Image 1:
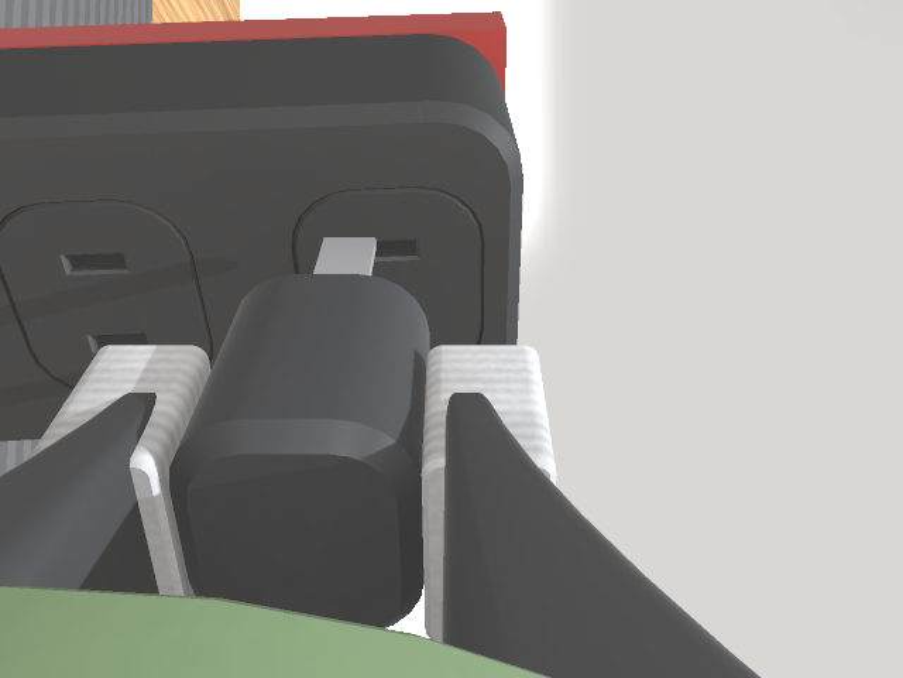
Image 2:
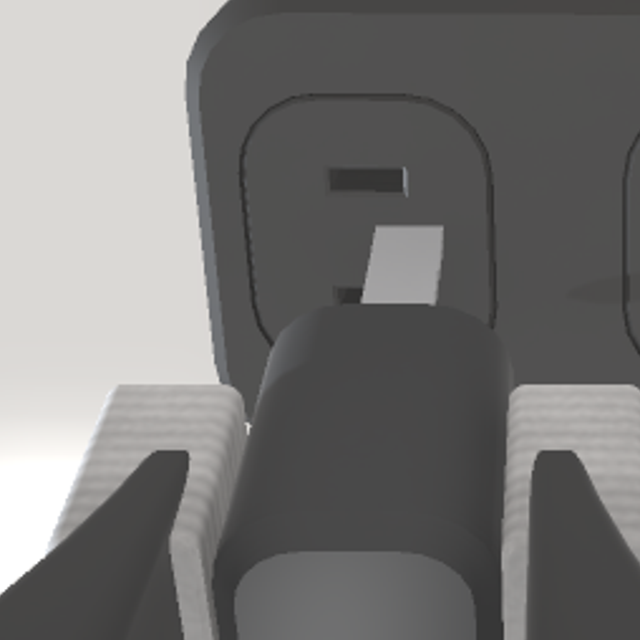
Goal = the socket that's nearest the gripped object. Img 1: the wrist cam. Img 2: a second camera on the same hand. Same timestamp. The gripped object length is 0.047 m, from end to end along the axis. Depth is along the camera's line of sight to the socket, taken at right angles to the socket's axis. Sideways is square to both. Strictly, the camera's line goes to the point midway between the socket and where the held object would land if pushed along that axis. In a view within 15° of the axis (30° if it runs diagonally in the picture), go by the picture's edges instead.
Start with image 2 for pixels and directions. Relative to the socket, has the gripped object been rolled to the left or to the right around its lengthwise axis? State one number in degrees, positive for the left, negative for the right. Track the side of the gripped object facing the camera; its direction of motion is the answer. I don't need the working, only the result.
-1

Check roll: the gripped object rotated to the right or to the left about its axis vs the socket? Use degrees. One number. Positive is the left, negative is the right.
-1

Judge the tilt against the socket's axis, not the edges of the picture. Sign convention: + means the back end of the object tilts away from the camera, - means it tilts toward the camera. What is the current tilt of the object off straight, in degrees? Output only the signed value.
+5

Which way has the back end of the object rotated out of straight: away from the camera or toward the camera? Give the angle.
Away from the camera, 5°

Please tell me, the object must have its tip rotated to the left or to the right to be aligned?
To the right.

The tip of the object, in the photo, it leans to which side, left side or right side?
left

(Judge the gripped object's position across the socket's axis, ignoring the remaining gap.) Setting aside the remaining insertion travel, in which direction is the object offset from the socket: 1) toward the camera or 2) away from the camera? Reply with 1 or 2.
2

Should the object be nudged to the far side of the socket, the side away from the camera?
No

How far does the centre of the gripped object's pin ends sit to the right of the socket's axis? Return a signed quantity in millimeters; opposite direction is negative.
+5.5
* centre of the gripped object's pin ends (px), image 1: (353, 287)
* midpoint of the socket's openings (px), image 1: (391, 291)
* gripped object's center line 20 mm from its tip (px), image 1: (335, 373)
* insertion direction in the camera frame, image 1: [-0.06, -0.61, 0.79]
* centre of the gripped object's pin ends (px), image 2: (413, 287)
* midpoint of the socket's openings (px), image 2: (369, 241)
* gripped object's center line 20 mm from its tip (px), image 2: (394, 419)
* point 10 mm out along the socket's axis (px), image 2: (350, 288)
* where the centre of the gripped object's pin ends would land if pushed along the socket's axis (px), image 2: (418, 272)
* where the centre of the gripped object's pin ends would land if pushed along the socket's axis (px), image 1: (354, 272)
